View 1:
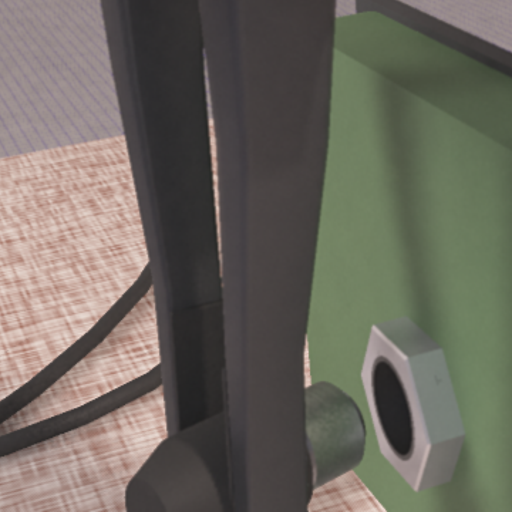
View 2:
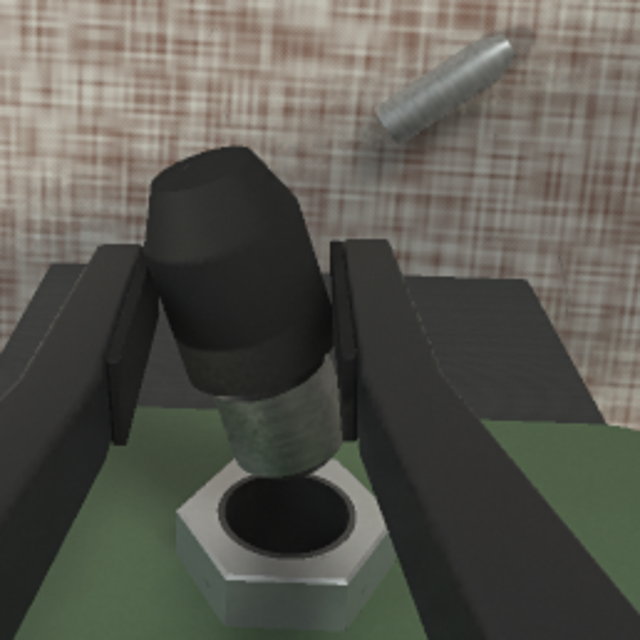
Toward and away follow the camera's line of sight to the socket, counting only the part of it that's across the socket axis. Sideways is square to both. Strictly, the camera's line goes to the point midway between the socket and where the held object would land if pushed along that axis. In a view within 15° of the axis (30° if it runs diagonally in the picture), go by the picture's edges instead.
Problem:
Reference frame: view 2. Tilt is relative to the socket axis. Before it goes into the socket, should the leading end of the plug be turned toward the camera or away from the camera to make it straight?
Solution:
toward
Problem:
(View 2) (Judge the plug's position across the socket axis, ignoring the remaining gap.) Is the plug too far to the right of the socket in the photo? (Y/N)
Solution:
Y
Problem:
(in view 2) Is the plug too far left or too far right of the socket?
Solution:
right
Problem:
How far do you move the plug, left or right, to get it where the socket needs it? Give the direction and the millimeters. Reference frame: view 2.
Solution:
1.0 mm left
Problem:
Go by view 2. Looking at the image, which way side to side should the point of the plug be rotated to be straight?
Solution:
Left
